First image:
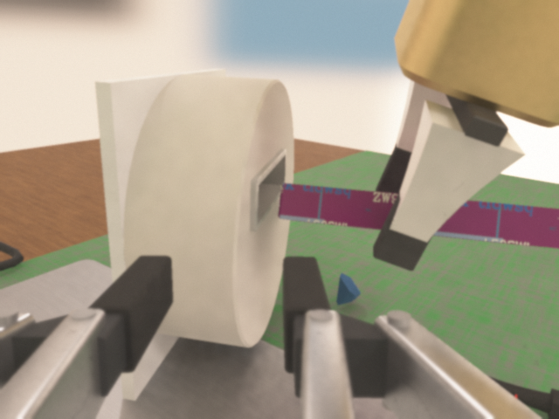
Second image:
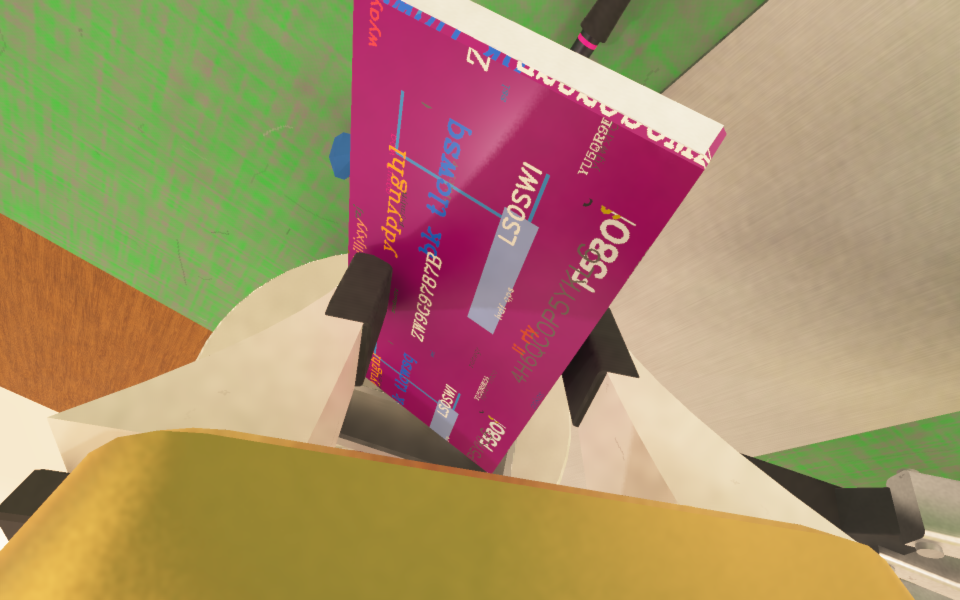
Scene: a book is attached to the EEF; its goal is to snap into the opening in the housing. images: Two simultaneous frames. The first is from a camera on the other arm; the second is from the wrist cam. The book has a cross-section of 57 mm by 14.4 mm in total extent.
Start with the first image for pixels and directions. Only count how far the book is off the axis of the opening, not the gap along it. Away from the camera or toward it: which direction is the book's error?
Away from the camera.
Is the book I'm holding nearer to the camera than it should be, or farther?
It's farther than it should be.
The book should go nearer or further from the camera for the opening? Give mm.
Nearer, 2.2 mm.
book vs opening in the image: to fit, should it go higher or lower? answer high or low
high
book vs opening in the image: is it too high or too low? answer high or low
low
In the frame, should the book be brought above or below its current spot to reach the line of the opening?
Above
